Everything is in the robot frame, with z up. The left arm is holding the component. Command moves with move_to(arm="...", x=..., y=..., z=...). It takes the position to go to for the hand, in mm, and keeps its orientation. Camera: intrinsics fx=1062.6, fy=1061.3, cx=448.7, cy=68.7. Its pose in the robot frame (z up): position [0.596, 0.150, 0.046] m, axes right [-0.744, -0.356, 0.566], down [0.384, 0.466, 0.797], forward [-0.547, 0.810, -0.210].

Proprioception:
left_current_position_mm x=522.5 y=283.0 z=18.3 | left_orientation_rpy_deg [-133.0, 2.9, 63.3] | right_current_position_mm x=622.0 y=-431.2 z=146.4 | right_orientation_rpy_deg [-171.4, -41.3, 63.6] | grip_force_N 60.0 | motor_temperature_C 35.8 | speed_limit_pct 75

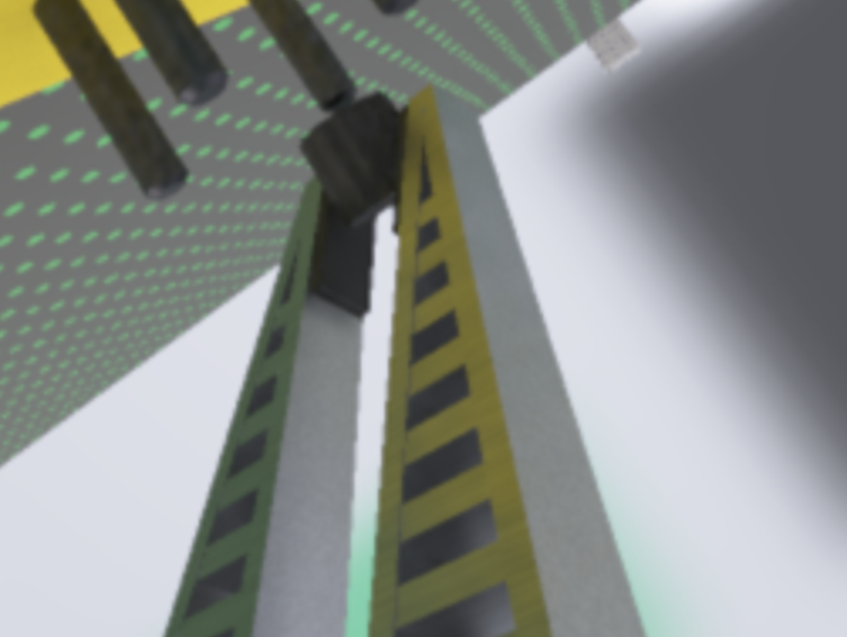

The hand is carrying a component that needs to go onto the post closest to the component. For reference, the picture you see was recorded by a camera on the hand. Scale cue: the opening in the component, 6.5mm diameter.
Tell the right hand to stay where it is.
move_to(arm="right", x=622.0, y=-431.2, z=146.4)
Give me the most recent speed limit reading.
75%
